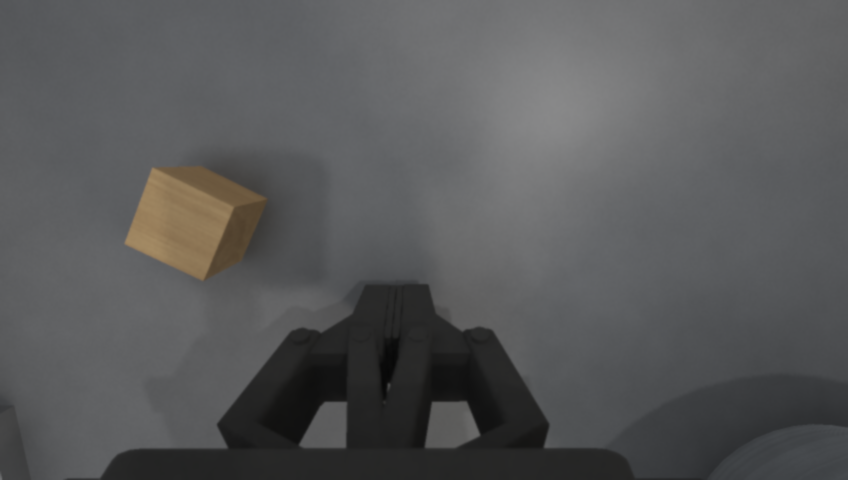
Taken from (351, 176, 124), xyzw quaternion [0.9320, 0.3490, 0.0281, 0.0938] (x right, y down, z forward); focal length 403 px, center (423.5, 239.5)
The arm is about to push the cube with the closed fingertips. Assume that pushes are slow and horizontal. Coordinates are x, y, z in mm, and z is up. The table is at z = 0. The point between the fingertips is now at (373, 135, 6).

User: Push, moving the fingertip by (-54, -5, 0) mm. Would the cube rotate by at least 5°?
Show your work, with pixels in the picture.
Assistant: The push goes from (398, 308) to (247, 203).
In the picture, it goes mostly left.
The center of mass is at (202, 219). Projected to the push's height, it's at (211, 217).
The push's line passes above the center of mass.
Pushing left, above the center of mass, turns it counterclockwise.
Answer: Yes.
